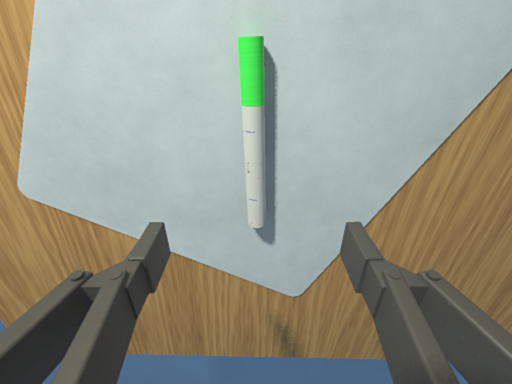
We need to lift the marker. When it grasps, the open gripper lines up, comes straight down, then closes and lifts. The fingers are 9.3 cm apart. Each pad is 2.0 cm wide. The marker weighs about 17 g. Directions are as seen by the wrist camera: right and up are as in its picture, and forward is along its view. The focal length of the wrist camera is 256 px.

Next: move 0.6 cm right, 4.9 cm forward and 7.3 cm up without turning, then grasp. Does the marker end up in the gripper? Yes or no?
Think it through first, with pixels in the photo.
Open fingertips: [199, 125] and [327, 125]
Their height above the table: 0.6 cm
Way in: clear.
The fingers overlap it by 1.0 cm from their tips.
Width at the pads: 1.6 cm
Once gripped, the pads press on it head-on.
Weight: about 17 g
Center of mass: [254, 145], 1.5 cm horizontally from the middle of where it's gripped
The pads can hold that.
Answer: Yes

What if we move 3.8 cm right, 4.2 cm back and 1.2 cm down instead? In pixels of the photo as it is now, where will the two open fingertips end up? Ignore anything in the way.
[231, 292] and [482, 292]

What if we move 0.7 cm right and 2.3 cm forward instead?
[191, 231] and [340, 231]

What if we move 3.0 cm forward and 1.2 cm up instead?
[183, 211] and [326, 211]

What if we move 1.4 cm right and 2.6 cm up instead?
[195, 190] and [369, 190]
